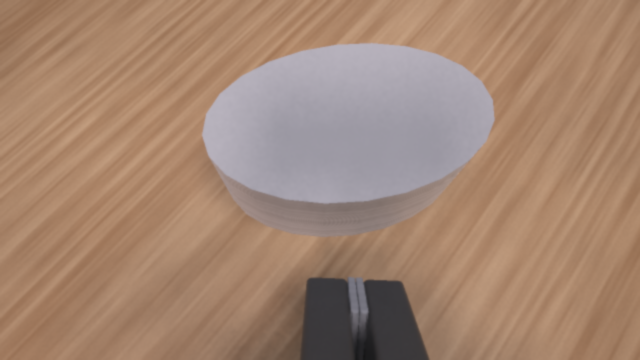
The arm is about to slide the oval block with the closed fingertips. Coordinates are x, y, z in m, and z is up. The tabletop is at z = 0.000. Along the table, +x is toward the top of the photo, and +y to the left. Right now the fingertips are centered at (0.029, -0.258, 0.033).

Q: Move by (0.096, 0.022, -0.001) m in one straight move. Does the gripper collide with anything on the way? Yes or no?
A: Yes
